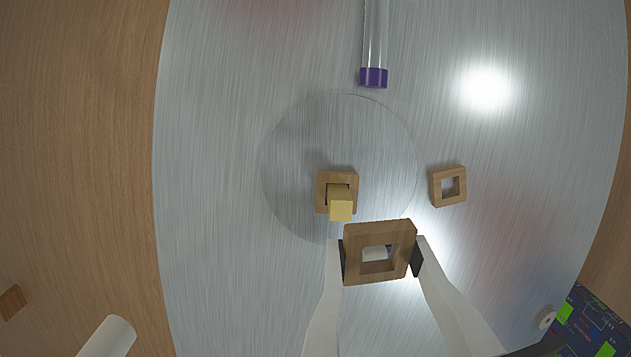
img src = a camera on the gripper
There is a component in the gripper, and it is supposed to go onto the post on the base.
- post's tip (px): [341, 210]
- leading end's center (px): [374, 247]
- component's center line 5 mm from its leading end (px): [377, 254]
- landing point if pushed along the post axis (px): [358, 209]
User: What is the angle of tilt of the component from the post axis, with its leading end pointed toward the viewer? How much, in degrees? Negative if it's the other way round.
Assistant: 14
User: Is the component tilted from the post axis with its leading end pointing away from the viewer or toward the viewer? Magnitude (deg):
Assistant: 14 degrees toward
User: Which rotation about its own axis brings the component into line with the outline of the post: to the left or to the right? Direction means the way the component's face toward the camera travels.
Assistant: right
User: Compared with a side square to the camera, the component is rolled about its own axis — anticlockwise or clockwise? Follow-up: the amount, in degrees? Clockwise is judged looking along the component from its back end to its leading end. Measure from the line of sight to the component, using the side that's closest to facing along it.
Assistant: 24 degrees clockwise
